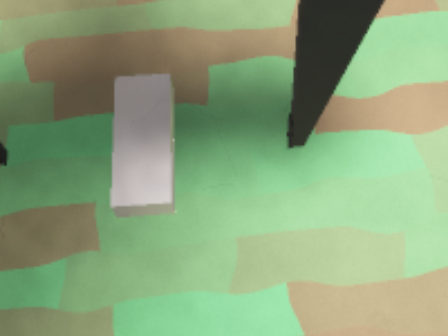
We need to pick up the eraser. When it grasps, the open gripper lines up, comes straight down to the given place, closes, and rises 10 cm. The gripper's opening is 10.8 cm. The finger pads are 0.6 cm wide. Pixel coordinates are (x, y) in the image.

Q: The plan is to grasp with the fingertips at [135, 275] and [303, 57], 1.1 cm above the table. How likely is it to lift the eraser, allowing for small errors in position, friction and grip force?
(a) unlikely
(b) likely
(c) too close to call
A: a
